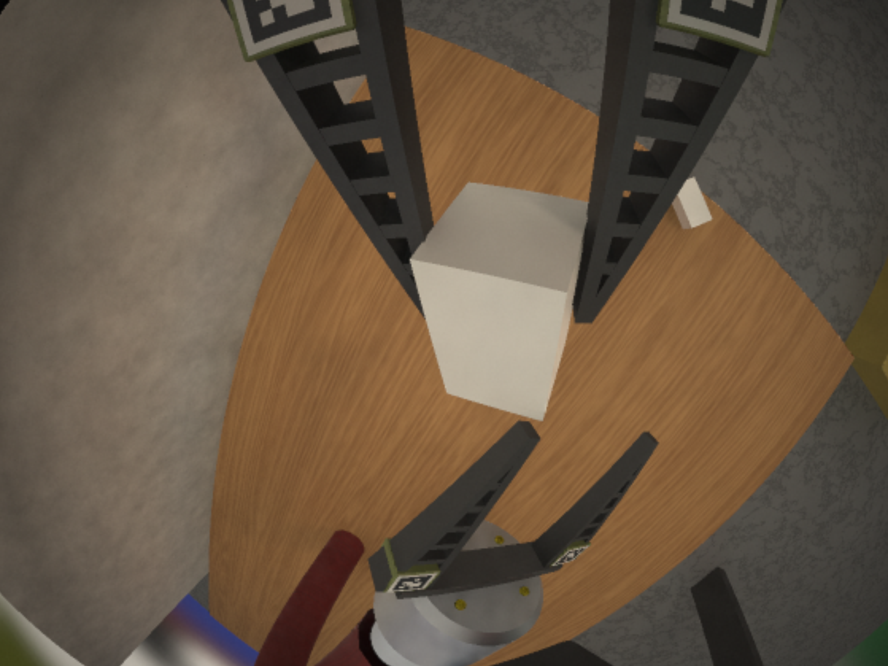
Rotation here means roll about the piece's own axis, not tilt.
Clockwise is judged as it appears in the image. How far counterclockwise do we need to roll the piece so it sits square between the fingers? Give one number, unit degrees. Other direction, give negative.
17
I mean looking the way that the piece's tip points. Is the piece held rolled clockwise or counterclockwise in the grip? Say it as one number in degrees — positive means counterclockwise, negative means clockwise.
-17
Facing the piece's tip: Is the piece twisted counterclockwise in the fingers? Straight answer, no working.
Yes
